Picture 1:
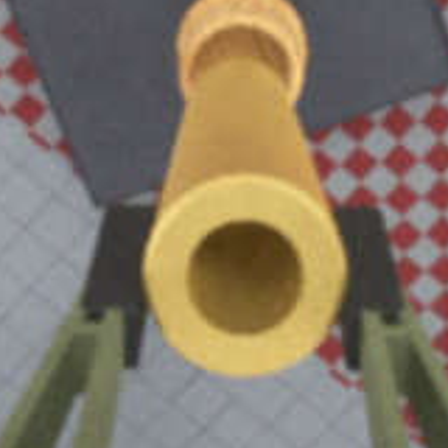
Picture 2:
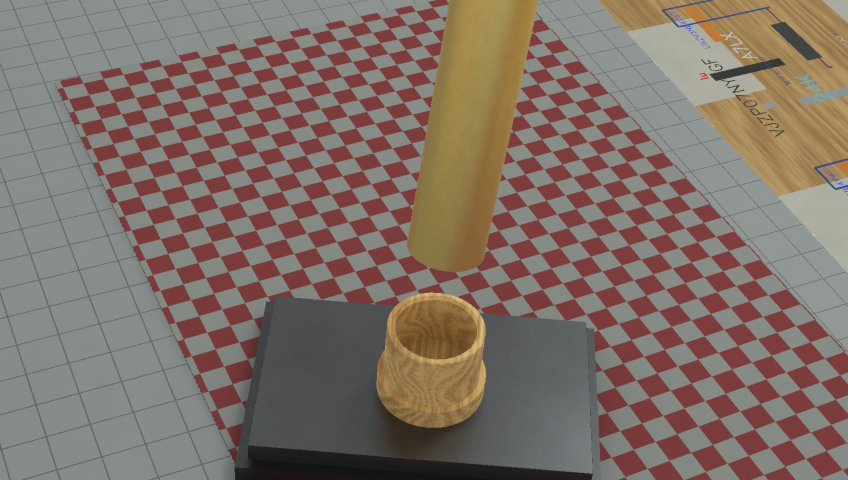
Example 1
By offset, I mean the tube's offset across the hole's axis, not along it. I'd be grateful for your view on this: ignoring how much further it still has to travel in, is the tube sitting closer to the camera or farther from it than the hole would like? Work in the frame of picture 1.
closer

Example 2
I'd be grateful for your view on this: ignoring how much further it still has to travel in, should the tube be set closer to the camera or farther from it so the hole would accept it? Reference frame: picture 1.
farther

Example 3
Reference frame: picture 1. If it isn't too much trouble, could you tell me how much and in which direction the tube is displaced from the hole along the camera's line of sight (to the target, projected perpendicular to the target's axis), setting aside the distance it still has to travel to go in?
2.1 mm toward the camera

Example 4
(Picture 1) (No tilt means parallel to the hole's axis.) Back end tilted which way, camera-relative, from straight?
Toward the camera.

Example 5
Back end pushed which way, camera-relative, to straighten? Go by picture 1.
Away from the camera.
